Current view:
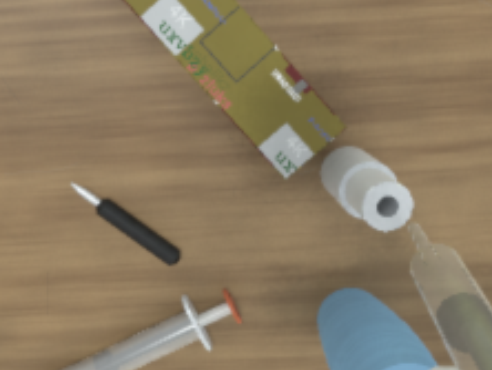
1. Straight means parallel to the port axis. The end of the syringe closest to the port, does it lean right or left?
It leans right.

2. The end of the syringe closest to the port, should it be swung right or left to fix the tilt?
It should be swung left.

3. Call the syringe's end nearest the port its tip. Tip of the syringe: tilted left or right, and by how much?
Right by 6°

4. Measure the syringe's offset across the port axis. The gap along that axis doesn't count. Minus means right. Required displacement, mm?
-4.5 mm

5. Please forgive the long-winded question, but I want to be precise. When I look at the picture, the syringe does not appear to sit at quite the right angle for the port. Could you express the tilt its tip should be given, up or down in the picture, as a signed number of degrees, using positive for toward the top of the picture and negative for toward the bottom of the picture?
-7°

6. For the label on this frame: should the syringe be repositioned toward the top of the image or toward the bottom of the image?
Bottom

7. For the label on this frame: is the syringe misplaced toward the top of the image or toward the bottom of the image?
Top
